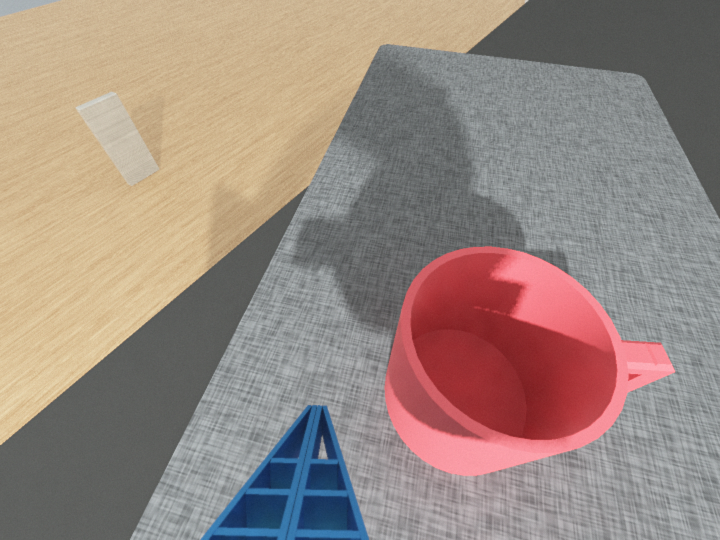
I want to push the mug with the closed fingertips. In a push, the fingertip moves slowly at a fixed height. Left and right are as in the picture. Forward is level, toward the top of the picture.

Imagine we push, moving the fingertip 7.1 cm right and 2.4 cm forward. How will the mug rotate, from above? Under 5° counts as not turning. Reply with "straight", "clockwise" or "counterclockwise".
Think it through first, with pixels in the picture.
The push goes from [317, 420] to [498, 356].
In the picture, it goes mostly right.
The center of mass is at [485, 373]. Projected to the push's height, it's at [507, 350].
The push's line passes through the center of mass.
Pushing right, through the center of mass, slides it with almost no turn.
Answer: straight

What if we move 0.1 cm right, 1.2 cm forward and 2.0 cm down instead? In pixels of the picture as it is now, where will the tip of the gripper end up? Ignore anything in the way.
[325, 401]

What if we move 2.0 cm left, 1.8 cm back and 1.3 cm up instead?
[242, 473]
